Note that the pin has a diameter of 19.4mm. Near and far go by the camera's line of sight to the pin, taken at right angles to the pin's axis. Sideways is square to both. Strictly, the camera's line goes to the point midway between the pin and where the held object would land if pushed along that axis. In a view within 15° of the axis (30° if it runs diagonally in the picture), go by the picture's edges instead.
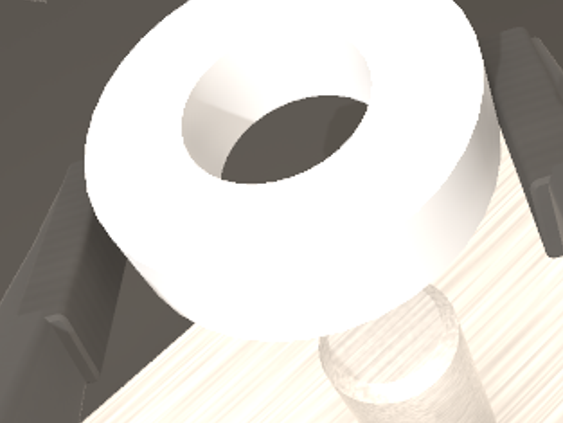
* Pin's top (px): [384, 331]
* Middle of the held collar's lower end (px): [307, 167]
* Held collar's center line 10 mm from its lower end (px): [283, 119]
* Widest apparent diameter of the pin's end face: 116 px
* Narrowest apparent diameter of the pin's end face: 98 px
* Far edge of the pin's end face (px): [362, 288]
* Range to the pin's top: 13.6 cm
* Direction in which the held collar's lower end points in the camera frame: [0.28, 0.63, 0.72]
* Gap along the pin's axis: 17 mm
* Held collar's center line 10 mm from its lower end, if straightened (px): [283, 119]
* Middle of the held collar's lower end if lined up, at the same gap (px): [352, 268]
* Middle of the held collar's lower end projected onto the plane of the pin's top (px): [341, 234]

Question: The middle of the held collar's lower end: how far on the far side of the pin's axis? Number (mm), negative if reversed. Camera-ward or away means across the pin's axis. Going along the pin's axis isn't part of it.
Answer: 18

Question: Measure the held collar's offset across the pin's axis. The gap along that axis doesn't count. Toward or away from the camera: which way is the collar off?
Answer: Away from the camera

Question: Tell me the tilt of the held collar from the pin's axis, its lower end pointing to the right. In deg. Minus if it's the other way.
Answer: 0
